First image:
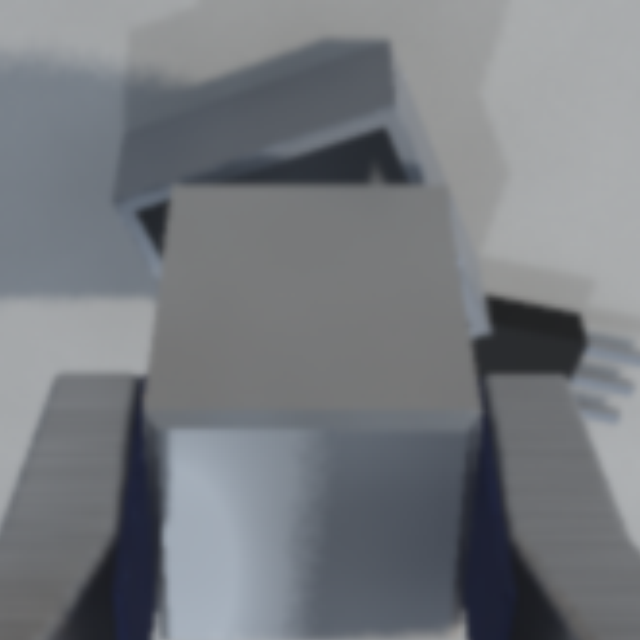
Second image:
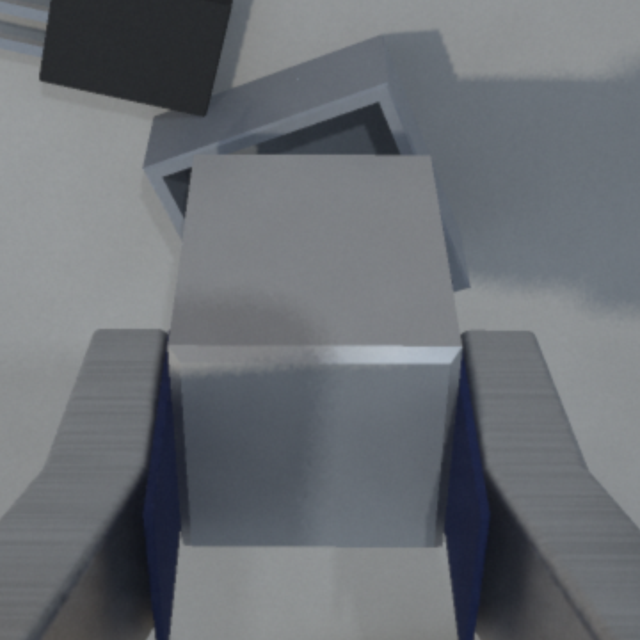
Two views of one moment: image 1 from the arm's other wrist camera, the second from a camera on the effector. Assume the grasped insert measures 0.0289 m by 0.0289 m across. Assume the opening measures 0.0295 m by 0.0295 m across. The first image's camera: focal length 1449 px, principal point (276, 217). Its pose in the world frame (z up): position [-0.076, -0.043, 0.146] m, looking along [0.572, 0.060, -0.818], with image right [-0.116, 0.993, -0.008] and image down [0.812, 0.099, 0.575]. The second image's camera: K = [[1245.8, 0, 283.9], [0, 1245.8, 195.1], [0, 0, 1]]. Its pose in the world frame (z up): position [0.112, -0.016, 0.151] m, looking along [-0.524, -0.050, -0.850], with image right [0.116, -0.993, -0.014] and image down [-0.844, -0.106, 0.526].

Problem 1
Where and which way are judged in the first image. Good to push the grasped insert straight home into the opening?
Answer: No. Twist the grasped insert 22° counterclockwise, as seen from its tail end. Then guide it straight in.
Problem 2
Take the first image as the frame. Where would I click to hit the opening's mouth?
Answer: (307, 271)
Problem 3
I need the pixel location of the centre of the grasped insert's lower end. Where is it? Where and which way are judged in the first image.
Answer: (307, 288)
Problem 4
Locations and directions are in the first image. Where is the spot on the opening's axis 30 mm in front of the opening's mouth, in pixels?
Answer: (310, 459)
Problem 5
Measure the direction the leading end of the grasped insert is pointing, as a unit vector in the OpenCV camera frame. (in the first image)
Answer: [0.01, -0.55, 0.83]
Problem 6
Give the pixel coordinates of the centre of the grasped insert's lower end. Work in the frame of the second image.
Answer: (311, 245)
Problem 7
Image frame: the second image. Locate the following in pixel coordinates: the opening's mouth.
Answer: (311, 231)
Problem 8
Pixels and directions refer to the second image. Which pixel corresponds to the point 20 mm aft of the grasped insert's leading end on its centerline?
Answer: (312, 346)
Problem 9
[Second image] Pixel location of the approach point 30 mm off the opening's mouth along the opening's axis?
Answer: (312, 380)
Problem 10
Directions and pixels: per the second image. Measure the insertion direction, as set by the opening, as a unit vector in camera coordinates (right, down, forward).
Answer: [0.01, -0.53, 0.85]
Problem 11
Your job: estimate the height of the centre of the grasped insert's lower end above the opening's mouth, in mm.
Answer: 3.3
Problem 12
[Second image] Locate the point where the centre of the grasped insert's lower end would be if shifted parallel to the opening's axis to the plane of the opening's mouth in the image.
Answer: (310, 231)
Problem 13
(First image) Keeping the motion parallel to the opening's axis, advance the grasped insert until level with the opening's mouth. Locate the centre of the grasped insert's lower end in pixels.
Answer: (307, 271)
